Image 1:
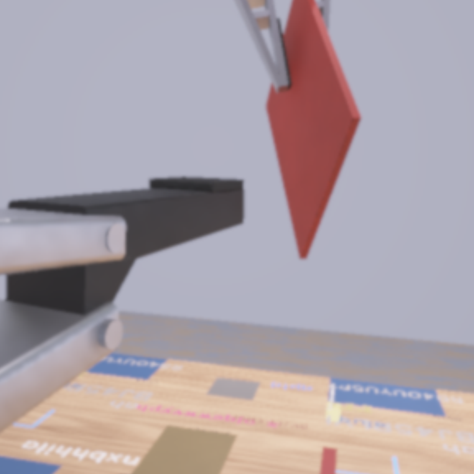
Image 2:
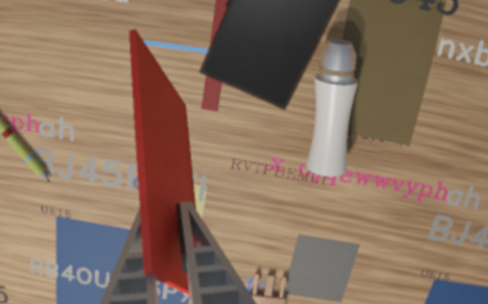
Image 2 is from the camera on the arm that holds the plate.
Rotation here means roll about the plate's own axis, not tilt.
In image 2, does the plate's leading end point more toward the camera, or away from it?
away
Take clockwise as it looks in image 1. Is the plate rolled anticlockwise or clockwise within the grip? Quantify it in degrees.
clockwise, 16 degrees
